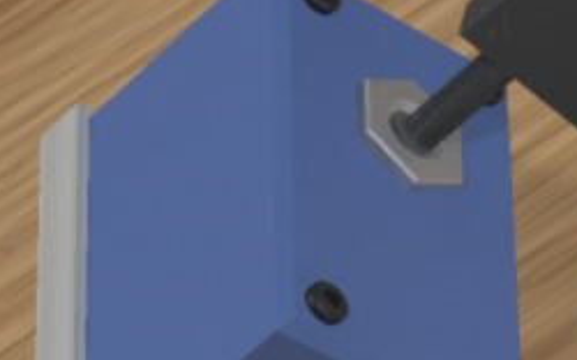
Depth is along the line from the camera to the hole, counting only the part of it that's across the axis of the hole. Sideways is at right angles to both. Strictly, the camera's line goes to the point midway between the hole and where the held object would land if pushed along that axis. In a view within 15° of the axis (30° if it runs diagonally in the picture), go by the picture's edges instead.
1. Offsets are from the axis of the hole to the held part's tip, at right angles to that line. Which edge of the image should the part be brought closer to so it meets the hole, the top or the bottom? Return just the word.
top
